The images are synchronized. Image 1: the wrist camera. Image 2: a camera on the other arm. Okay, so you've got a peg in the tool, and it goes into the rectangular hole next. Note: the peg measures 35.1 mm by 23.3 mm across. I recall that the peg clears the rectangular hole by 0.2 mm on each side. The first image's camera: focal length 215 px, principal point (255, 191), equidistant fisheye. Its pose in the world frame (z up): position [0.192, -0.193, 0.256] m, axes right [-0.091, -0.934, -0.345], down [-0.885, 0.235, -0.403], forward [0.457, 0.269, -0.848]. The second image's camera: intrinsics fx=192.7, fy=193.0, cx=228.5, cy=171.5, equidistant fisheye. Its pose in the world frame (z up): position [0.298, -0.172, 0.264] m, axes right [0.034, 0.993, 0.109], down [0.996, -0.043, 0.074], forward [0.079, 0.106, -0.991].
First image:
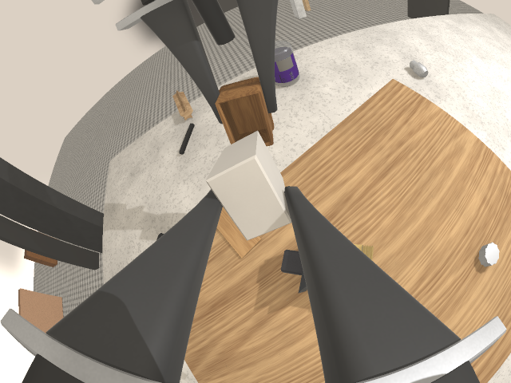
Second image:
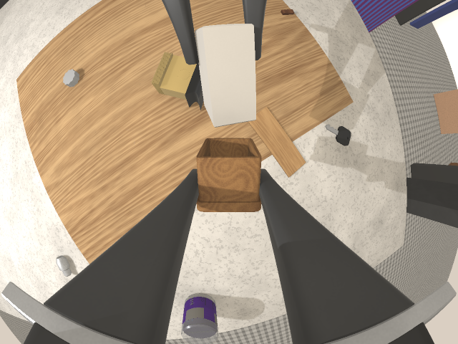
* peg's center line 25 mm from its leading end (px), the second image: (224, 72)
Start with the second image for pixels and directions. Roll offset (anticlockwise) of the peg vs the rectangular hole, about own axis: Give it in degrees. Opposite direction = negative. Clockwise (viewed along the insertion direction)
+14.2
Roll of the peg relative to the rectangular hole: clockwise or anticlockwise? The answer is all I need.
anticlockwise
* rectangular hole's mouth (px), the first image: (245, 124)
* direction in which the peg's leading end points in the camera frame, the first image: [0.03, -0.45, 0.89]
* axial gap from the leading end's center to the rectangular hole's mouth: 16 mm
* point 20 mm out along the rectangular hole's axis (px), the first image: (244, 140)
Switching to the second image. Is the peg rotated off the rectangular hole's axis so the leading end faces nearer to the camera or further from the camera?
further
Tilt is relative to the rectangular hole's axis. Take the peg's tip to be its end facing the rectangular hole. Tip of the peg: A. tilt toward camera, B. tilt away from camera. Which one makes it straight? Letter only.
A
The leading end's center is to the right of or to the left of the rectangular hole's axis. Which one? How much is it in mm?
left, 1 mm
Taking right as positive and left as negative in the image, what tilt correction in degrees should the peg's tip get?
-4.2°
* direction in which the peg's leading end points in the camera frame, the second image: [0.07, 0.75, 0.65]
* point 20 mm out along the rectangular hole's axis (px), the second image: (228, 107)
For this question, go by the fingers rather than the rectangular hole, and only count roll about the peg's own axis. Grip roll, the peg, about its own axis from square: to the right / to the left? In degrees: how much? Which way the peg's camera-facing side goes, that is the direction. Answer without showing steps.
right, 28.8°
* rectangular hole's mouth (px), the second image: (228, 146)
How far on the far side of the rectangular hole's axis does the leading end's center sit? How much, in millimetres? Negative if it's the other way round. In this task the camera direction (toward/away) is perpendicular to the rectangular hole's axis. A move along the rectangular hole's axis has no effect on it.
+20
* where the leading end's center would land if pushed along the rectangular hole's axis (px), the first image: (254, 148)
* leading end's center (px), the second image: (227, 112)
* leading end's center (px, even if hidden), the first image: (254, 162)
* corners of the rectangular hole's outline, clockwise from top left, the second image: (209, 139), (248, 139), (255, 156), (202, 156)
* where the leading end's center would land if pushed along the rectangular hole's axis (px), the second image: (227, 138)
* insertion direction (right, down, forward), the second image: [0.00, 0.93, 0.37]
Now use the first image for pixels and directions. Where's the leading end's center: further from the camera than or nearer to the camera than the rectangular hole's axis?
further
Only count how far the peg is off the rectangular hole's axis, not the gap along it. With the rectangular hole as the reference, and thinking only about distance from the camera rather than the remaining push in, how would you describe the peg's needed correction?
Closer to the camera
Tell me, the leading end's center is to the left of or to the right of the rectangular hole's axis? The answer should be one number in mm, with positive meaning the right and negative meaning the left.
+7
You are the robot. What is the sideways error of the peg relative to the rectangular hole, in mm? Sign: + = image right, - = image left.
+7 mm
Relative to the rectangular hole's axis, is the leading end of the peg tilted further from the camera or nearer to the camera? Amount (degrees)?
further, 19.2°
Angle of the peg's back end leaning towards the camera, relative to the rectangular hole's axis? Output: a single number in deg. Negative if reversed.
+19.2
